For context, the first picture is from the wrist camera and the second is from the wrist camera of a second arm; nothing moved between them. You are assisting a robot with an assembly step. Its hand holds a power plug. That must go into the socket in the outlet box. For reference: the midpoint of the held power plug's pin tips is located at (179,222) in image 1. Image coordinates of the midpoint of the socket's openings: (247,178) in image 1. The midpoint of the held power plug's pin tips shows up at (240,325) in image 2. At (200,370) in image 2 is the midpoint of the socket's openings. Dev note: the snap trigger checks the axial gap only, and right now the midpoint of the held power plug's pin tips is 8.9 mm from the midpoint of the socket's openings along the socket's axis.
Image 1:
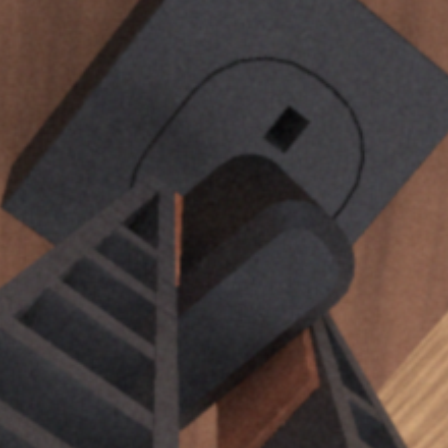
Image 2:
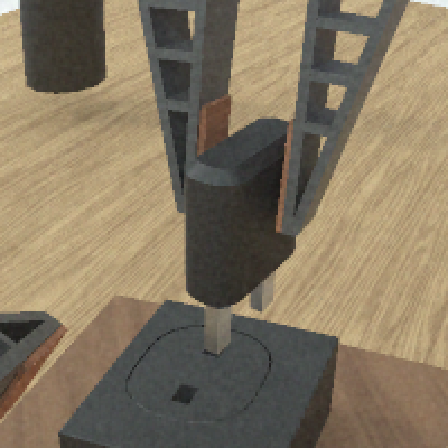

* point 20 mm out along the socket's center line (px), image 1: (263,212)
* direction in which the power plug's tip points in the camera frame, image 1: [-0.12, -0.18, 0.98]
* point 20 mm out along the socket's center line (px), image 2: (200,307)
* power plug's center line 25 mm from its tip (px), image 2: (243,248)
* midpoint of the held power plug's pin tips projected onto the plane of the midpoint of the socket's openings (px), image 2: (239,352)
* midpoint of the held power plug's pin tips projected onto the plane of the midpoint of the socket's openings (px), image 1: (175,206)
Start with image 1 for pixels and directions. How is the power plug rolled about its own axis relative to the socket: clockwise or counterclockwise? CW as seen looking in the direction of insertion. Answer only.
clockwise
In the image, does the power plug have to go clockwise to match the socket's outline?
No.
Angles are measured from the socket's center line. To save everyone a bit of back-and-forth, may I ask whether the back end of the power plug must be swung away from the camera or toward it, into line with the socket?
Away
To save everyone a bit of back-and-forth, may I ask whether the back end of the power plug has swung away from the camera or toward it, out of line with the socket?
Toward
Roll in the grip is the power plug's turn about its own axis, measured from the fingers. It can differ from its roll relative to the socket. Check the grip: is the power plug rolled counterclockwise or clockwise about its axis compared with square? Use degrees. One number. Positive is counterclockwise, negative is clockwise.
-13
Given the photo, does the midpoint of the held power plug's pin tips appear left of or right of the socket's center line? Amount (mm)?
14 mm left
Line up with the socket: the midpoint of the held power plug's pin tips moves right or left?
right
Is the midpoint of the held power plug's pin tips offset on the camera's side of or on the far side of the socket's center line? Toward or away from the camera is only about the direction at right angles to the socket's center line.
far side
